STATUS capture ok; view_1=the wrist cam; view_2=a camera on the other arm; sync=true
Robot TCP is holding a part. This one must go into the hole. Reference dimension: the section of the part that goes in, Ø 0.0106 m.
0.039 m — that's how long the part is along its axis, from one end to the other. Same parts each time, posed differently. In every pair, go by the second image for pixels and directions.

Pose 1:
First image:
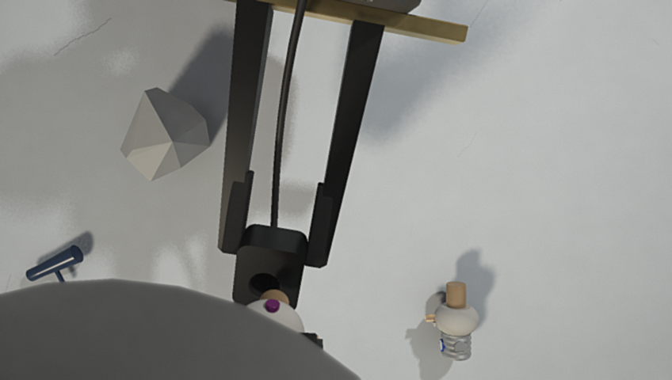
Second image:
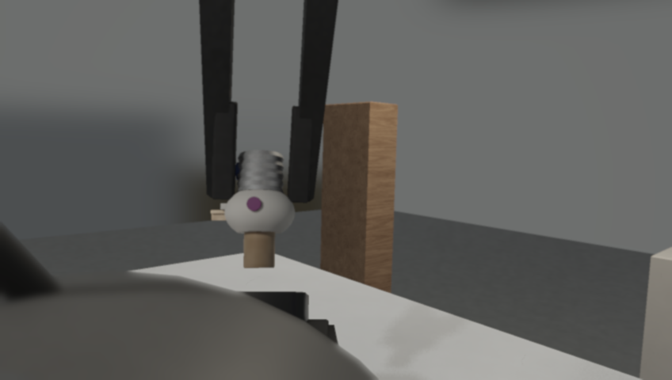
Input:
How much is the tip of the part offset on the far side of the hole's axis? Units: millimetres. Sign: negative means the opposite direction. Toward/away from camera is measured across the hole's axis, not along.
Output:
0.0
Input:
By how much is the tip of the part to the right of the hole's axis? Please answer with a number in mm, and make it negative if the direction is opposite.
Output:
-4.9
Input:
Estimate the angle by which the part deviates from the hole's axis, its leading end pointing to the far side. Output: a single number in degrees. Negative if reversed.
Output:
+6
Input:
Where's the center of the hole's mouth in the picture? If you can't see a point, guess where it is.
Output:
(272, 294)
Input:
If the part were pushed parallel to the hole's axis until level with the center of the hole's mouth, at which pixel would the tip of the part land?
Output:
(257, 294)
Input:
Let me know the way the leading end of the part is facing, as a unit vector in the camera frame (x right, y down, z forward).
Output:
[0.01, 0.99, -0.16]

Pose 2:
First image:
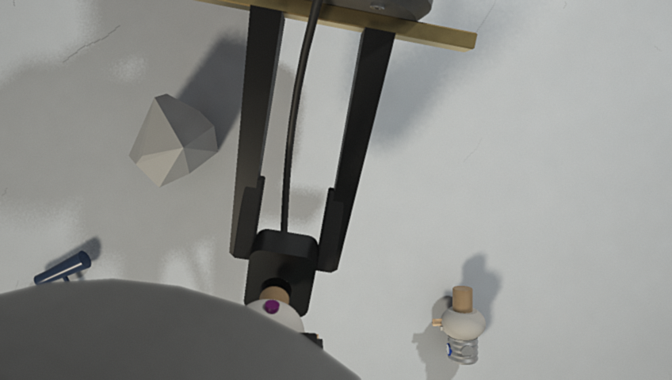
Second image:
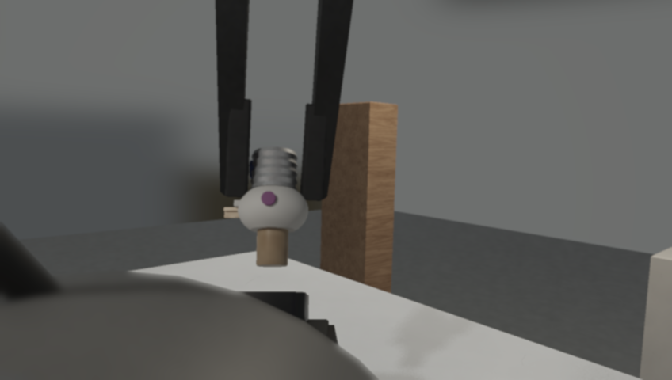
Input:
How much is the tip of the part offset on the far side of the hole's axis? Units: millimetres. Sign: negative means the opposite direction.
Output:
-3.7
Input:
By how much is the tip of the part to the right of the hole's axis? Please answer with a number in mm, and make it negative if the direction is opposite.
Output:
-0.6
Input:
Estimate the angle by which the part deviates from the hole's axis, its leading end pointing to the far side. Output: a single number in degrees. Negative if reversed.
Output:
+2
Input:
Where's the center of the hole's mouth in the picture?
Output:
(272, 294)
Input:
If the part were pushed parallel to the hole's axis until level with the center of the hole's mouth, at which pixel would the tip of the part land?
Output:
(271, 293)
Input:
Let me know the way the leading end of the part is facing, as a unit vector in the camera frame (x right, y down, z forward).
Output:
[0.01, 0.97, -0.24]

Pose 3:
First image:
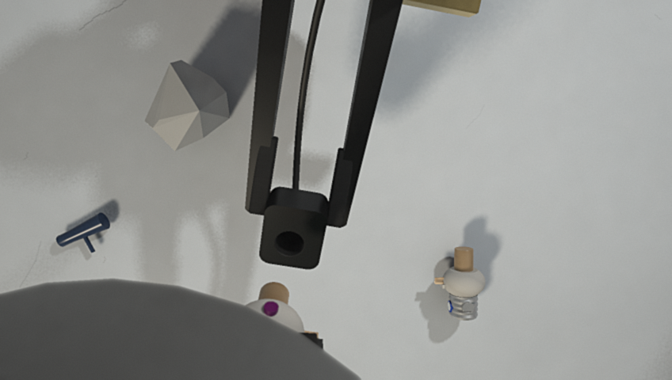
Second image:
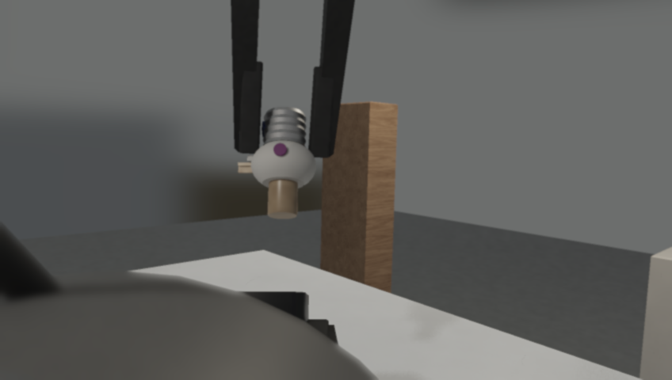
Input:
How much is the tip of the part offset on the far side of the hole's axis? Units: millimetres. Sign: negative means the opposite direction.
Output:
+2.5
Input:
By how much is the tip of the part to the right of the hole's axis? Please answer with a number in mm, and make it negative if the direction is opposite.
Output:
+2.5
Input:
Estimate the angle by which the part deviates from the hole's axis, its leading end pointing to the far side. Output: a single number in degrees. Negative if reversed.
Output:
-2
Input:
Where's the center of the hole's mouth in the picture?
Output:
(272, 294)
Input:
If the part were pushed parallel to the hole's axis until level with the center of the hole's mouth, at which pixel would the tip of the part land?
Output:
(280, 294)
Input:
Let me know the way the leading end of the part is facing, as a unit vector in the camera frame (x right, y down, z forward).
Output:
[0.01, 0.95, -0.30]

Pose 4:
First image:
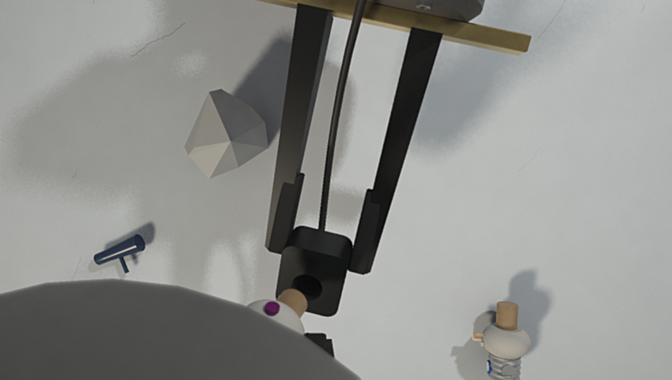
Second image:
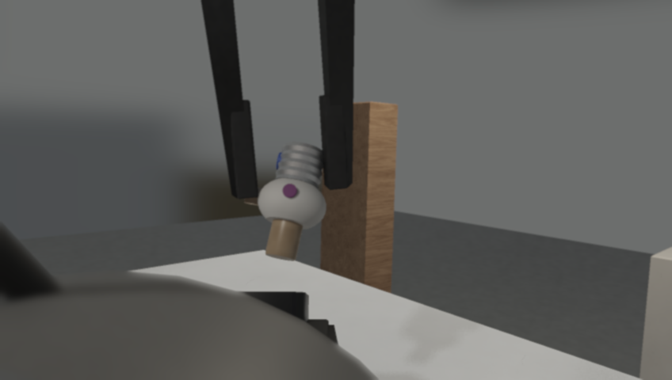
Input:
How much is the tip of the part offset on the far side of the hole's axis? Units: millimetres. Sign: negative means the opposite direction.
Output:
-2.8
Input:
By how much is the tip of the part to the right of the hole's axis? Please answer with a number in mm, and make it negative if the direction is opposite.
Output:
+2.1
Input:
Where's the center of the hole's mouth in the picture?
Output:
(272, 294)
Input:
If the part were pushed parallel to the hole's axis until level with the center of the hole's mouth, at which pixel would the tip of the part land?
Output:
(279, 294)
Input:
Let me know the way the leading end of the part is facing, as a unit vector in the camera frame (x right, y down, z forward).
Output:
[-0.19, 0.94, -0.27]

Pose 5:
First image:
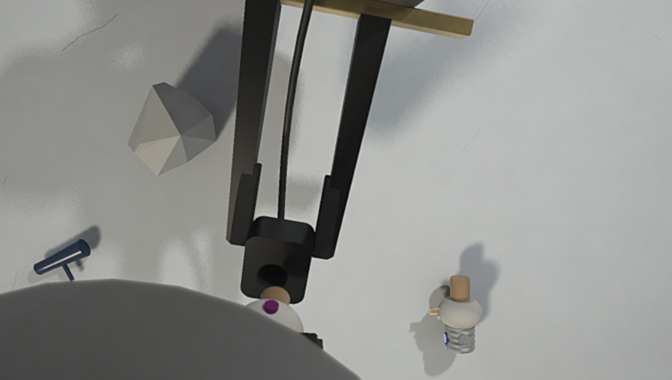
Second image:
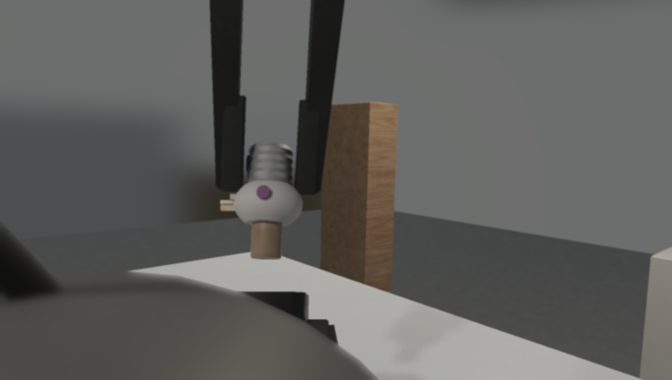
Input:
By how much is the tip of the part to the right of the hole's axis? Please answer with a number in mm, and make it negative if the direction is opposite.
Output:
-2.8
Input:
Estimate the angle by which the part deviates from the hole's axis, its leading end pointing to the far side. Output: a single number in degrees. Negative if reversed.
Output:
+2
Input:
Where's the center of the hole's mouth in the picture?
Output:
(272, 294)
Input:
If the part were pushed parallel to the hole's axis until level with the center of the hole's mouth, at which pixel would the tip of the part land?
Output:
(264, 294)
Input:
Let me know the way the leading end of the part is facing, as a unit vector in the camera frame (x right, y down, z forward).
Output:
[-0.02, 0.97, -0.24]
